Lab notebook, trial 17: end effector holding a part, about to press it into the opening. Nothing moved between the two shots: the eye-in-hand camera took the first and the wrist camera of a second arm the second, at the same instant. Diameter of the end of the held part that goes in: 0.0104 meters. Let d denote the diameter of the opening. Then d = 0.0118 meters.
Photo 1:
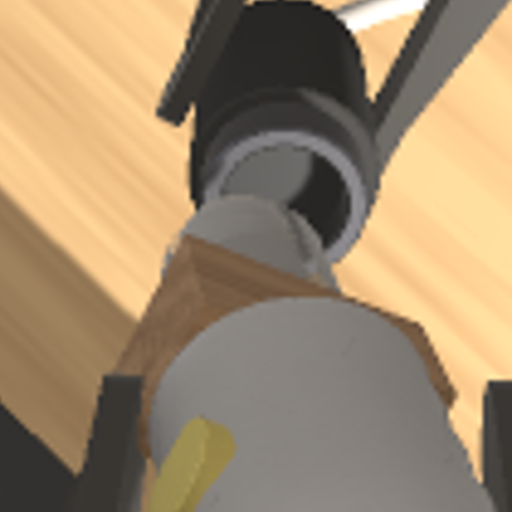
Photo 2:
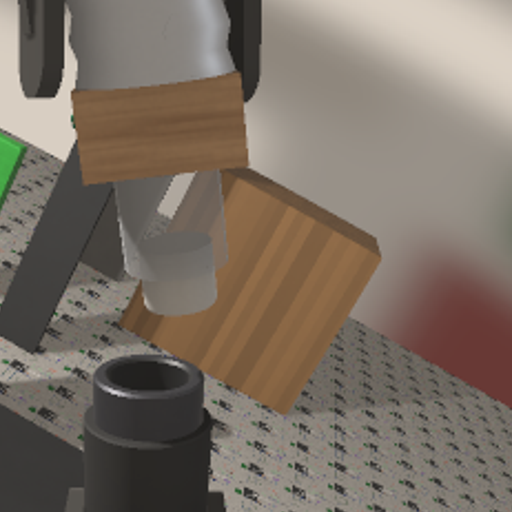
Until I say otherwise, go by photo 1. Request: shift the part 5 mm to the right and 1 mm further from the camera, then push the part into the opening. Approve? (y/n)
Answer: No. Swing the part's rear end 9° to the left, pivoting on its tip. Then make that move, and guide it straight in.
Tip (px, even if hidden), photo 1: (235, 245)
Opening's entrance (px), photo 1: (284, 205)
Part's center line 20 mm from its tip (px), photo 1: (268, 349)
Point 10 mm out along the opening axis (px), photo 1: (285, 250)
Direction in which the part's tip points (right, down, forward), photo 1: [-0.17, -0.23, 0.96]
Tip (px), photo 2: (181, 302)
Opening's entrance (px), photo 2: (148, 373)
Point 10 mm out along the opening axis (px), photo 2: (150, 307)
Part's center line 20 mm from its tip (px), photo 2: (165, 163)
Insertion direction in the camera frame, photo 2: [-0.02, 0.96, 0.27]
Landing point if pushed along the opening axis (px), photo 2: (178, 370)
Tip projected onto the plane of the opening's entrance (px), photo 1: (237, 198)
